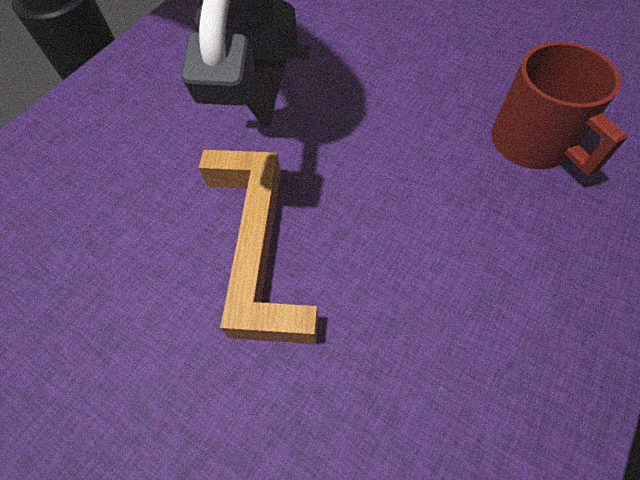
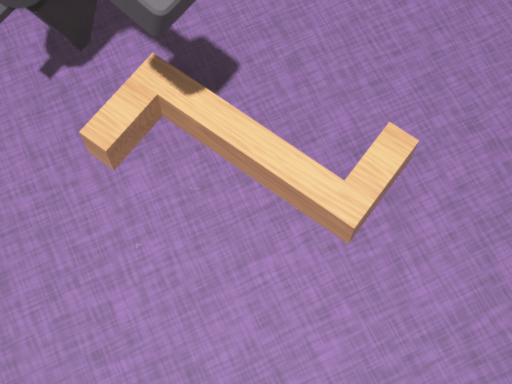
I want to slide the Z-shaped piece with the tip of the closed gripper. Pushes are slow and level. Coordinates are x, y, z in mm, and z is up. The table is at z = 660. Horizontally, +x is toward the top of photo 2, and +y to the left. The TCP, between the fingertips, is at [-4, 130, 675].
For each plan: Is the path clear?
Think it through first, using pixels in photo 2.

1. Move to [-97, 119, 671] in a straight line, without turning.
Path of the gripper's tip: [81, 45] to [88, 188]
Height above the table: 15 mm to 11 mm
After 57 mm, a finger hits the Z-shaped piece at [87, 122].
Answer: No.
